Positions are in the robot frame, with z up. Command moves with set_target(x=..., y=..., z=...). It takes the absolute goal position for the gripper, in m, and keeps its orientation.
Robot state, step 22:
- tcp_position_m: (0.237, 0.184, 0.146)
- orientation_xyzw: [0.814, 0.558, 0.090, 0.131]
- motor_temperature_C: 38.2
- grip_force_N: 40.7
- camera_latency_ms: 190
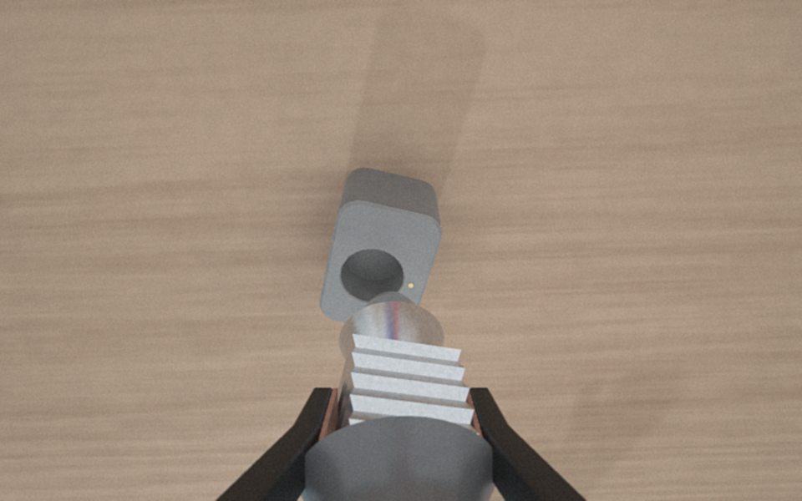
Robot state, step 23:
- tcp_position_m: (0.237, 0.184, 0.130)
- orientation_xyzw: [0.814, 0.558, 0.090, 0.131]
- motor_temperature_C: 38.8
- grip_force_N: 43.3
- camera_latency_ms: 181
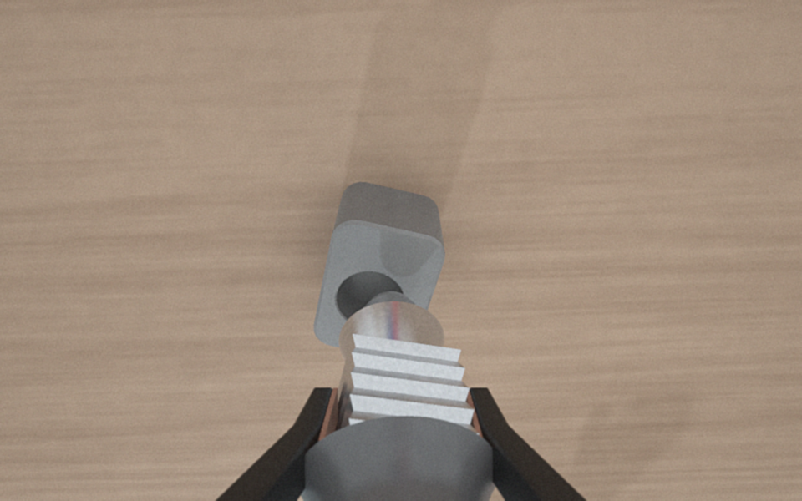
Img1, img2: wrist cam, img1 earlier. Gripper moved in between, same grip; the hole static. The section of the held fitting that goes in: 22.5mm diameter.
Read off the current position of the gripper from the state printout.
(0.237, 0.184, 0.130)

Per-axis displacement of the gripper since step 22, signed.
(0.000, 0.000, -0.016)

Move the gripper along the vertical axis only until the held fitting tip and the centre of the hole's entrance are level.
set_target(x=0.237, y=0.184, z=0.121)

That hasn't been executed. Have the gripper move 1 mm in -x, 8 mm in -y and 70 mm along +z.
set_target(x=0.236, y=0.176, z=0.200)

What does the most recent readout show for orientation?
[0.814, 0.558, 0.090, 0.131]
